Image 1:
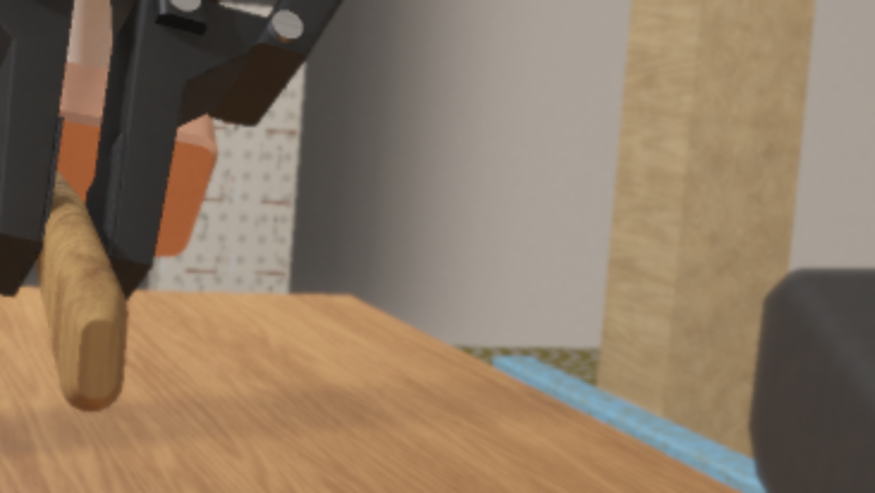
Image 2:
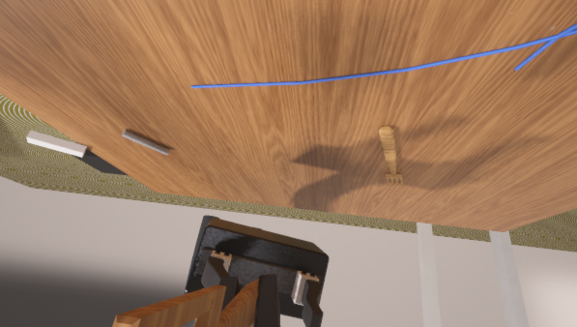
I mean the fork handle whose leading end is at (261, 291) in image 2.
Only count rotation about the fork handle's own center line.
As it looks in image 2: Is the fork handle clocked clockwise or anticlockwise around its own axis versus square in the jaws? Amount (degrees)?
clockwise, 10°
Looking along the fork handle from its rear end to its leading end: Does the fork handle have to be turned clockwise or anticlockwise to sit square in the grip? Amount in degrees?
anticlockwise, 10°
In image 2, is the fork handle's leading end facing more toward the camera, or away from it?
away
